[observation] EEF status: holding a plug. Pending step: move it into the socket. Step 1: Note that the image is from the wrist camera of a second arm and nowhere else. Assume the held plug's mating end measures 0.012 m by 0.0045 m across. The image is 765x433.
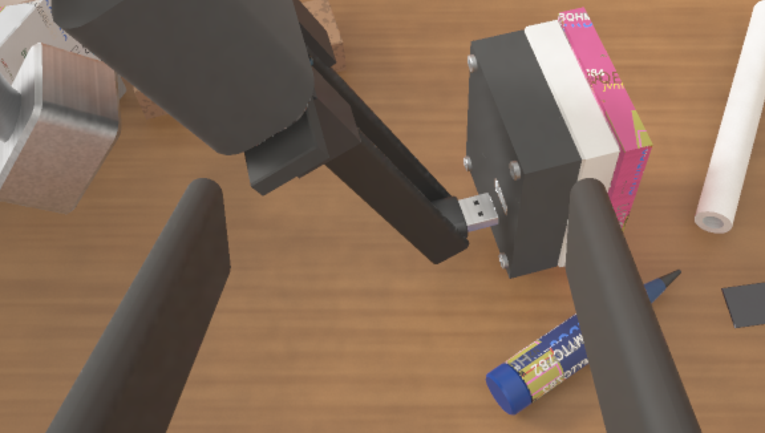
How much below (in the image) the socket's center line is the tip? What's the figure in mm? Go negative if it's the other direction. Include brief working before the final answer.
Tip at (493, 208), socket at (500, 196)
Gap along the axis ≈ 4.3 mm
Pushed straight in, it lands at (504, 205)
Its miss has a component of 9.6 px toward the bottom of the picture
Scale that way ≈ 2.73 px/mm
Offset = 9.6 / 2.73 = 3.5 mm
=> 3.5
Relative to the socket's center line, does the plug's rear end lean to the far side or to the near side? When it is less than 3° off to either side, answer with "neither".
neither
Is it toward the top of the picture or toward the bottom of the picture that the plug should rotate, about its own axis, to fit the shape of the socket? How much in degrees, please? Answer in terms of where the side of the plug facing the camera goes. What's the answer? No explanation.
7° down
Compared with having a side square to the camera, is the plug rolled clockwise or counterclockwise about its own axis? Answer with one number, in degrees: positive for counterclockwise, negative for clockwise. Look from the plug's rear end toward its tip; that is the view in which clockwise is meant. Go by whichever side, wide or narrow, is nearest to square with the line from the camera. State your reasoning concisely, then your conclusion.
Across its tip, its midline runs from (488, 195) to (498, 220)
Square to the camera, that would run from (489, 192) to (497, 224)
So it's rolled about 36° counterclockwise
=> 36
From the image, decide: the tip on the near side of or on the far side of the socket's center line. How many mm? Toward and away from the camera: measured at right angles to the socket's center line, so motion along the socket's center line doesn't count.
Hard to tell from this view: somewhere between 5.0 mm to the near side and 6.0 mm to the far side. A closer look or another angle would help.
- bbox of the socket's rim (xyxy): [495, 179, 506, 213]
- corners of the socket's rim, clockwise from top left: (495, 179), (506, 206), (505, 213), (495, 186)
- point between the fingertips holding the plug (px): (443, 229)
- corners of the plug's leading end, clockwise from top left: (488, 192), (498, 217), (498, 224), (488, 199)
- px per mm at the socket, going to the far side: 0.6
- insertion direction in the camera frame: [0.96, -0.24, 0.14]
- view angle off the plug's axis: 80°
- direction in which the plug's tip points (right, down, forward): [0.96, -0.25, 0.12]
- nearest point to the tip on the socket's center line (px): (489, 199)
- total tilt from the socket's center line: 1°
